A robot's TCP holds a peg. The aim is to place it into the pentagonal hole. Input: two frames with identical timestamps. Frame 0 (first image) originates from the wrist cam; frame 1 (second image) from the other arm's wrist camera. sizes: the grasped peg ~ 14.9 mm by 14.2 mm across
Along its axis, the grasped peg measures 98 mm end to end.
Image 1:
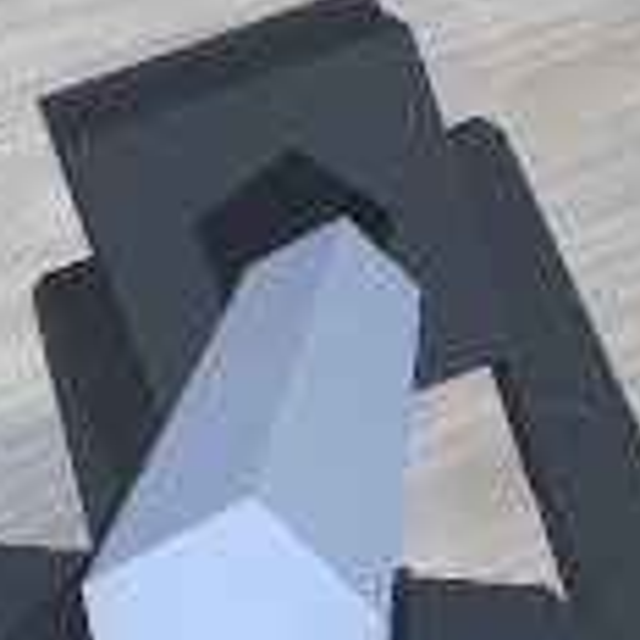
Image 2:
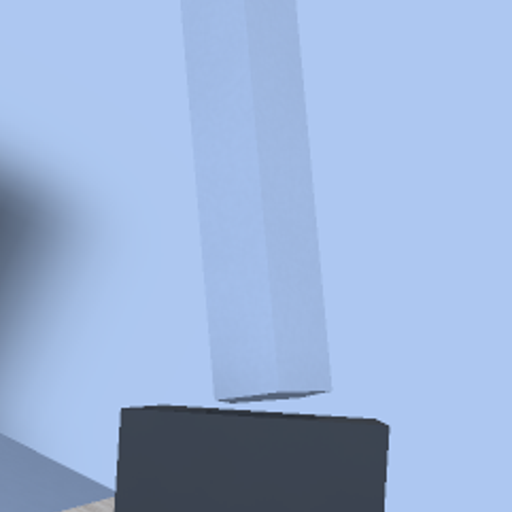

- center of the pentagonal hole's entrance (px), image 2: (262, 414)
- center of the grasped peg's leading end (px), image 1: (331, 305)
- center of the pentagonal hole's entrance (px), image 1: (296, 252)
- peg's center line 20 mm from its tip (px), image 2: (257, 242)

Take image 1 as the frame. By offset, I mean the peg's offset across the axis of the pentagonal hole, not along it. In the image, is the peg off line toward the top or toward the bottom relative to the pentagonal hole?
Toward the bottom

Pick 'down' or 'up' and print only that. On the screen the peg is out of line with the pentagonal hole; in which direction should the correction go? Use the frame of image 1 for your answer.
up

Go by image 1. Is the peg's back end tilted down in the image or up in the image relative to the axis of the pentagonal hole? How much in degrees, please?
1° up
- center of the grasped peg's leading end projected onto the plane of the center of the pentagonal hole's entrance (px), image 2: (270, 415)
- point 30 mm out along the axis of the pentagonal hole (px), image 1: (339, 317)
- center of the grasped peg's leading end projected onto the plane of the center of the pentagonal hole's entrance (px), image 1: (328, 300)
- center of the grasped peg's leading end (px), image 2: (271, 397)

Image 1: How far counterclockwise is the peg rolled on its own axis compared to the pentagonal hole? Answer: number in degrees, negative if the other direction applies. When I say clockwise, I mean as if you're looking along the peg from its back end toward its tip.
-8

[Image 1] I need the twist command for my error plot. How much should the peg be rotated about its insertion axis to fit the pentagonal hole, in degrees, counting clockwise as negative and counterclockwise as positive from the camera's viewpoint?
8°

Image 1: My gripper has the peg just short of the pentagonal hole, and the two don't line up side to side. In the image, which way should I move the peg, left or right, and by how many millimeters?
Left, 3 mm

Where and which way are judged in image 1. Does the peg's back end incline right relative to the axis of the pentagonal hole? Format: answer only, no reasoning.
no

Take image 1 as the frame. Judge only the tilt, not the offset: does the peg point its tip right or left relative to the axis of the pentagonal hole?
right

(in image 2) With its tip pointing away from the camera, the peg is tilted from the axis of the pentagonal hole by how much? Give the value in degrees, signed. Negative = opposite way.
-4

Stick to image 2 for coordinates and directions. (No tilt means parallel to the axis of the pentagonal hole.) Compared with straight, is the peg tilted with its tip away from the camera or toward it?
It's tilted with its tip toward the camera.
